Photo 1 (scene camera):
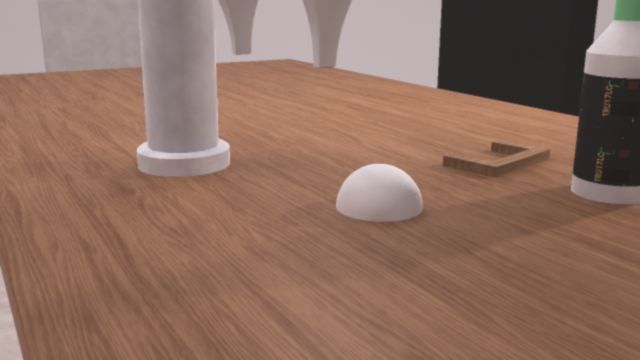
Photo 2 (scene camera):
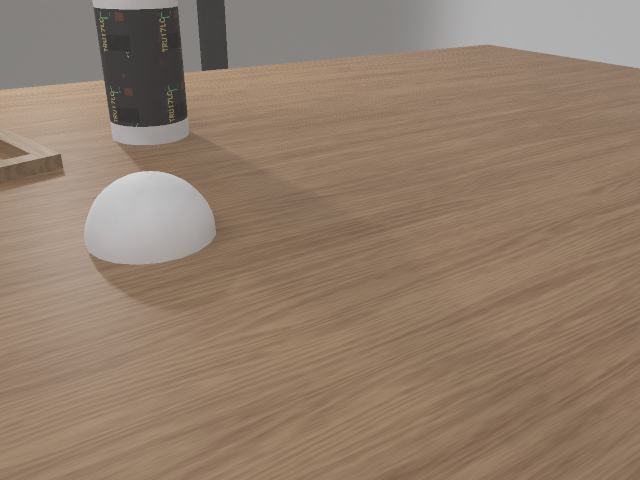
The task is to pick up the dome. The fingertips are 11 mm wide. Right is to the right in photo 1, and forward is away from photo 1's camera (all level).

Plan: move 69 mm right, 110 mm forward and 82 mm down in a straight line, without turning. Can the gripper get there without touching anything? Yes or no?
Yes
